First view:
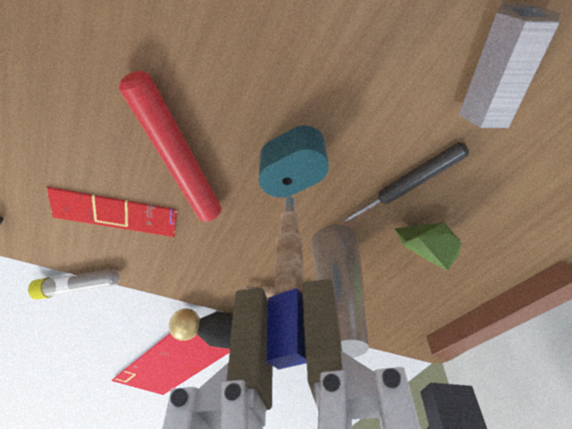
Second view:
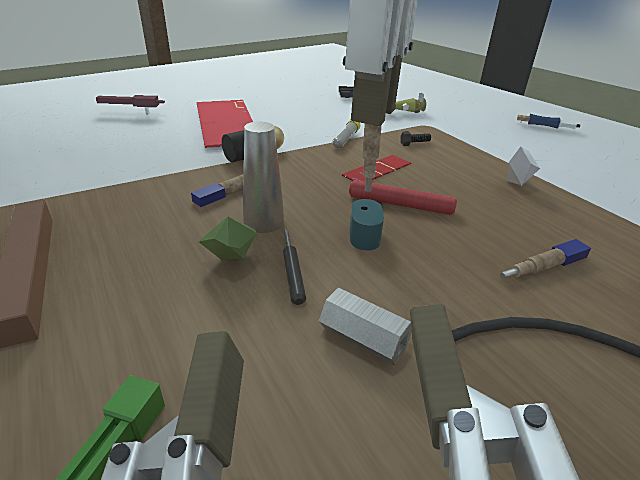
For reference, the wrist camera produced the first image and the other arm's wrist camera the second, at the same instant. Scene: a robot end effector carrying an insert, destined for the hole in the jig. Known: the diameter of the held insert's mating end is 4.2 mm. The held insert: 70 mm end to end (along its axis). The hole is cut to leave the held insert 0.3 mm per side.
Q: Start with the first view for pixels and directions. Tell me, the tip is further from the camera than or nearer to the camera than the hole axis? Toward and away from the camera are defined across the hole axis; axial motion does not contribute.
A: Nearer
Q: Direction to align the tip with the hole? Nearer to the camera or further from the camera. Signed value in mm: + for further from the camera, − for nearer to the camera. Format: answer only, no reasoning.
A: 1.5
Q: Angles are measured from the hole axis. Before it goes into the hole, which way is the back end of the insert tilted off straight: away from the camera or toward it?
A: The back end is tilted 3° away from the camera.
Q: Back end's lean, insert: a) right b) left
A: b
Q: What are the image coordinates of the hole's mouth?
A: [287, 181]
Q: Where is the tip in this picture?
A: [290, 199]
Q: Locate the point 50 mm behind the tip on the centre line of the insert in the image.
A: [288, 304]
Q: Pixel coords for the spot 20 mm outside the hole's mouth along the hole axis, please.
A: [287, 211]
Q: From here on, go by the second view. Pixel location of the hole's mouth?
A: [364, 208]
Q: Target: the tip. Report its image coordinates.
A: [367, 190]
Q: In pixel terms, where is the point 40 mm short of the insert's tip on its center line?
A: [372, 128]
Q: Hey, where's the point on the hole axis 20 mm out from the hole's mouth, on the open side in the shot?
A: [367, 181]
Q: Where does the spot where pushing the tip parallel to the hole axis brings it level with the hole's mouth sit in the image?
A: [365, 209]
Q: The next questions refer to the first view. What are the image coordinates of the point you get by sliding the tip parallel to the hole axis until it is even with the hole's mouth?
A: [289, 178]
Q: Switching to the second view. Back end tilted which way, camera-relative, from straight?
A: Away from the camera.
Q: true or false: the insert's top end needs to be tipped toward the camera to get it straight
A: true
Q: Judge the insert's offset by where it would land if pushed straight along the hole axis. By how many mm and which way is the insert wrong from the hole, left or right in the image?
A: 1.0 mm right
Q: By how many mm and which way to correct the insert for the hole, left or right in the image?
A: 1.0 mm left
